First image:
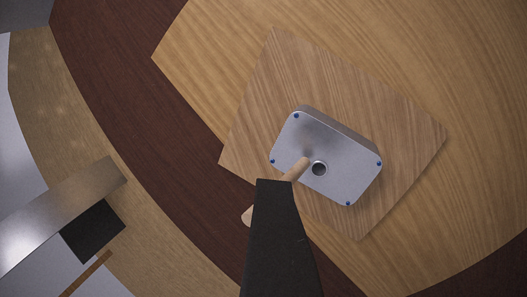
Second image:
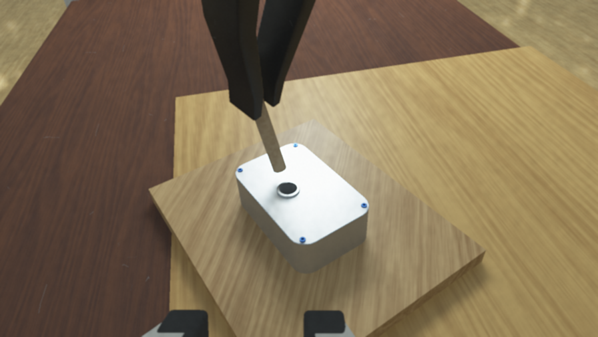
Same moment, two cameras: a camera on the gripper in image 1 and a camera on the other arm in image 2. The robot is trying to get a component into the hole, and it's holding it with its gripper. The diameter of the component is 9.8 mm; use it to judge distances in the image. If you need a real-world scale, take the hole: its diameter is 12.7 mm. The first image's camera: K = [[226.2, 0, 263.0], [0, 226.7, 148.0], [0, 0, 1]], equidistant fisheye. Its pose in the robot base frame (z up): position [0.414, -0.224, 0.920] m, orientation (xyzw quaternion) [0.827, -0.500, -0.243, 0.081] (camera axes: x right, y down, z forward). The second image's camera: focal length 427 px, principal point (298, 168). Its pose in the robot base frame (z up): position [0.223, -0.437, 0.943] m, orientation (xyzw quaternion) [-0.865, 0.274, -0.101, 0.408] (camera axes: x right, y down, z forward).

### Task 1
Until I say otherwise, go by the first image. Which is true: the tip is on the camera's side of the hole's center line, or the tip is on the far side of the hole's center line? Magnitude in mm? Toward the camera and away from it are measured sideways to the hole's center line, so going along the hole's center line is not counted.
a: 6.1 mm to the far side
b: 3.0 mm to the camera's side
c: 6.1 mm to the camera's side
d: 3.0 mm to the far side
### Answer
c
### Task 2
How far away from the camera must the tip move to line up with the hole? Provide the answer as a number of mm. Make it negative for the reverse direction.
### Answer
6.1
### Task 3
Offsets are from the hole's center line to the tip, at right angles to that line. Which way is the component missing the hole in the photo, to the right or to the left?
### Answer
It's missing it to the left.
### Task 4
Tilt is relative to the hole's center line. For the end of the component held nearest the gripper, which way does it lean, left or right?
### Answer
left
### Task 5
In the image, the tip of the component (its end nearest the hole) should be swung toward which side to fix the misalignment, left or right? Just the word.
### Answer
left
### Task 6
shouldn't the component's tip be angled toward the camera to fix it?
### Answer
no
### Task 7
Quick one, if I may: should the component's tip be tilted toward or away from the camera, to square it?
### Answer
Away
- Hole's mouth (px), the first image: (318, 169)
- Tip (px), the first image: (305, 162)
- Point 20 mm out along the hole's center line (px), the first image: (316, 181)
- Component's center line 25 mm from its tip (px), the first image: (291, 176)
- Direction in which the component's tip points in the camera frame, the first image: [0.53, -0.36, 0.77]
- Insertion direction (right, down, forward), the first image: [0.32, -0.38, 0.87]
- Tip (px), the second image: (279, 168)
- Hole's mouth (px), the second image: (288, 188)
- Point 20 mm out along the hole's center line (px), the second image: (286, 165)
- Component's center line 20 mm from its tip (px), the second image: (271, 144)
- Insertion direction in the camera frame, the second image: [0.05, 0.76, 0.65]
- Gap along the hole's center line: 6.3 mm
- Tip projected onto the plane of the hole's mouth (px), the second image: (280, 175)
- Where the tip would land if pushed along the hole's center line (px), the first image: (306, 159)
